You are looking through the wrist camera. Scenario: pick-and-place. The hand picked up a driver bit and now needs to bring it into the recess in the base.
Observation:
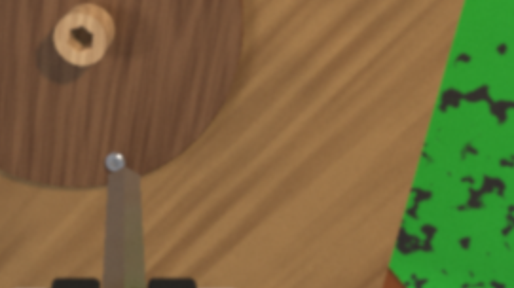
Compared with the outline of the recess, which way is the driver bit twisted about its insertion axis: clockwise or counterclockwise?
It's twisted counterclockwise.
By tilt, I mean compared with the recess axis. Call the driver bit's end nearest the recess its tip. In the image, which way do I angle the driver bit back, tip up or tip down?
Tip up
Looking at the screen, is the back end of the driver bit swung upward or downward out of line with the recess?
upward
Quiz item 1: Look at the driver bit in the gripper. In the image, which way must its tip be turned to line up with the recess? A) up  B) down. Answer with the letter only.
A
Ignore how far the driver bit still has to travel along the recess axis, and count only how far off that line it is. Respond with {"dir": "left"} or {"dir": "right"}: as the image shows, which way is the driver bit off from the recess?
{"dir": "right"}
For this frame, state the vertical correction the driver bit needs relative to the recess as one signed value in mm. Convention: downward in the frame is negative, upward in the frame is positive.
+3.5 mm
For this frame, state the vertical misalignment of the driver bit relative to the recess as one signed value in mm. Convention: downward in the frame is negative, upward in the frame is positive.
-3.5 mm
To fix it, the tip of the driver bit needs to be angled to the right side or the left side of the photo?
It needs to be angled to the right side.
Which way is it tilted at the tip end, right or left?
left
